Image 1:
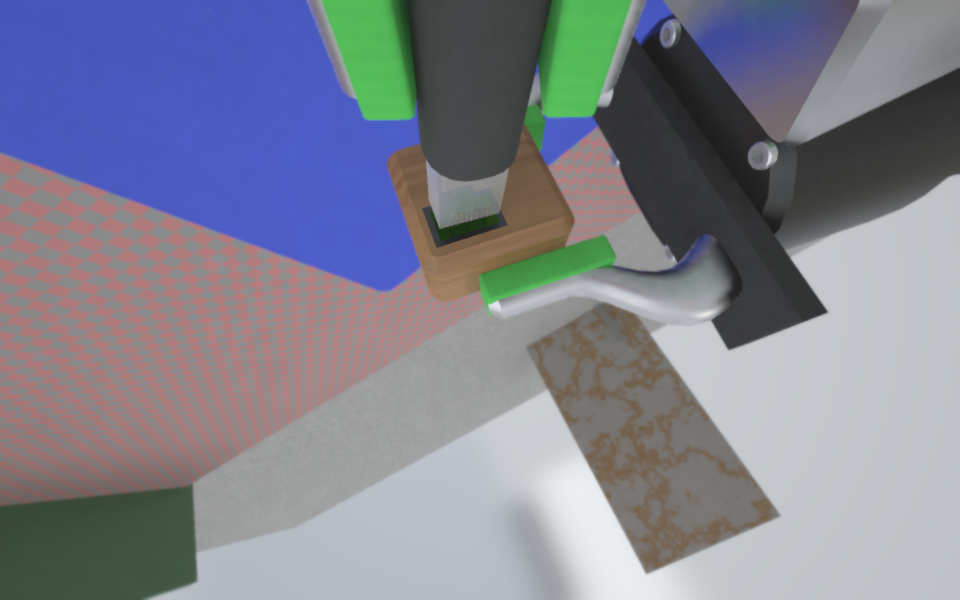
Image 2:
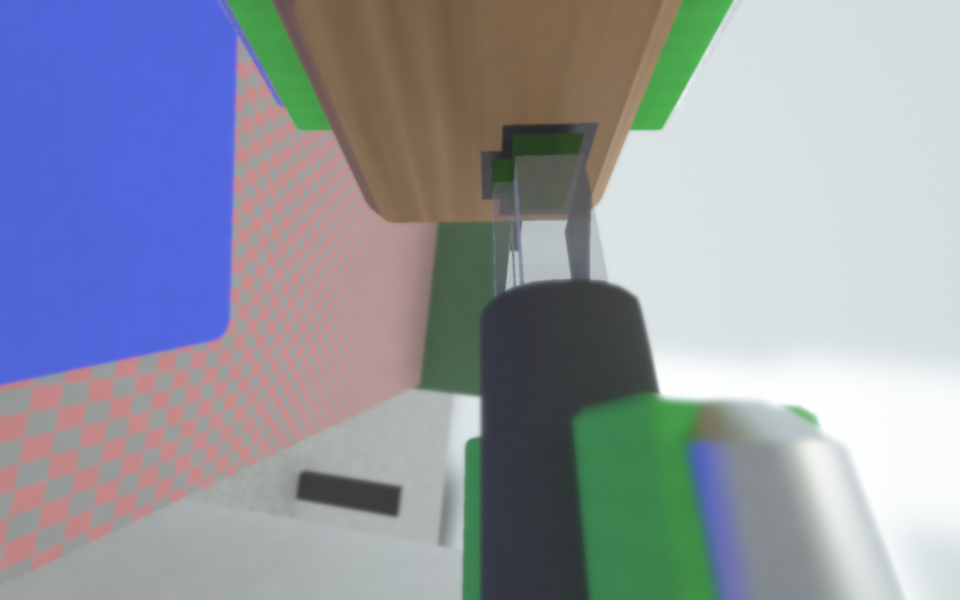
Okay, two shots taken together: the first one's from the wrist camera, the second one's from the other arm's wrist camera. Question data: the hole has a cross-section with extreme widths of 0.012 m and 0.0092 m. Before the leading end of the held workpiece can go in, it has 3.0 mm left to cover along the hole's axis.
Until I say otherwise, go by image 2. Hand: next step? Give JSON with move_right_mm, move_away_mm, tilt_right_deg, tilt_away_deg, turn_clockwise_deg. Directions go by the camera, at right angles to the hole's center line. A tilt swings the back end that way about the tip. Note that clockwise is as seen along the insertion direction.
{"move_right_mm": 0.1, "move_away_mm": 0.1, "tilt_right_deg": -1, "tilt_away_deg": 5, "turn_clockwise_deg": 0}
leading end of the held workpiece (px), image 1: (464, 207)
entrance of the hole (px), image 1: (464, 216)
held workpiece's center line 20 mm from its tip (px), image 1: (470, 118)
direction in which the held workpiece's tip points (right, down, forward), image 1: [-0.08, 0.39, 0.92]
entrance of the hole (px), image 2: (541, 176)
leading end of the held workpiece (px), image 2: (542, 196)
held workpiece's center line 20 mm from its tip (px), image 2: (561, 370)
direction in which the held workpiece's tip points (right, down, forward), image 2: [0.00, -0.87, 0.49]
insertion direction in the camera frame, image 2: [0.00, -0.91, 0.41]
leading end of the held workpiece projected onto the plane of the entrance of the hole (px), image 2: (540, 175)
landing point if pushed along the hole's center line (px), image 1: (464, 216)
